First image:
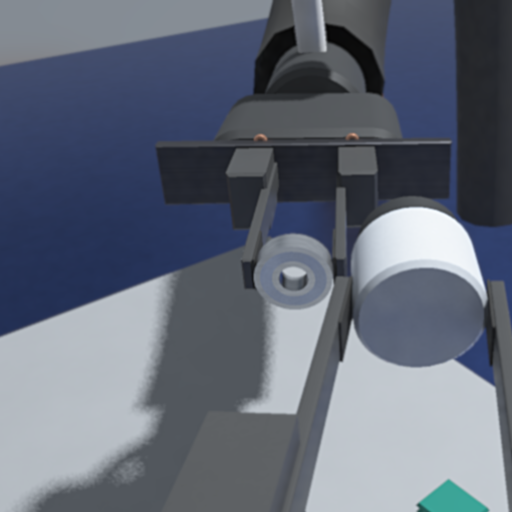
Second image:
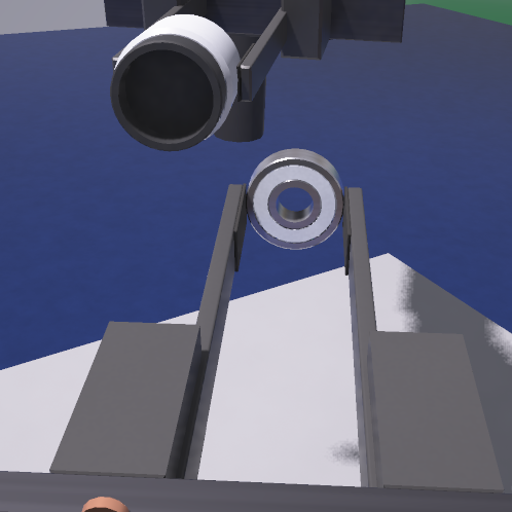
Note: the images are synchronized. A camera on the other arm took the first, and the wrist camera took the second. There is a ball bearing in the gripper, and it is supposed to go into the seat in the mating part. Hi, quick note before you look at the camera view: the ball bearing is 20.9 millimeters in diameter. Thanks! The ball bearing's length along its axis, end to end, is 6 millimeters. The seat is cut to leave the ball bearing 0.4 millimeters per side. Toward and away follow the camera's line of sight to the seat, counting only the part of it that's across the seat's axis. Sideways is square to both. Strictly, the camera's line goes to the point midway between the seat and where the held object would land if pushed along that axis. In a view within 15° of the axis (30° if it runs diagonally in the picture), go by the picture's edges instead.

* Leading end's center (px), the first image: (293, 279)
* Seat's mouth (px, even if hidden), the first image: (409, 242)
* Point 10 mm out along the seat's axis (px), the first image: (406, 222)
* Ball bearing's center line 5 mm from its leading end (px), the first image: (294, 268)
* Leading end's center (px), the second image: (295, 194)
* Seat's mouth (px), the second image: (165, 97)
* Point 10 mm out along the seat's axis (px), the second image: (156, 109)
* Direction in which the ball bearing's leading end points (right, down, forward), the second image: [0.05, -0.38, 0.93]
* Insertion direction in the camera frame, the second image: [0.05, -0.40, 0.92]
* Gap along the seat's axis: 11.7 mm
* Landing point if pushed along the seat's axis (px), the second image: (297, 175)
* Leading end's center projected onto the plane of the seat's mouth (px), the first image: (291, 305)

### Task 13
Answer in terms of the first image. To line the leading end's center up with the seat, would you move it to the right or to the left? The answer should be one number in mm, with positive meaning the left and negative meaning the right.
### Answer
-29.7

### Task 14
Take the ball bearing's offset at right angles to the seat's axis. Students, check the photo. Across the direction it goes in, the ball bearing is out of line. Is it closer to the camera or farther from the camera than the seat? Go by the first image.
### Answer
Farther

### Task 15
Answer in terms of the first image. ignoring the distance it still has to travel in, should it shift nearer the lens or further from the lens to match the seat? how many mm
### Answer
nearer the lens, 18.2 mm
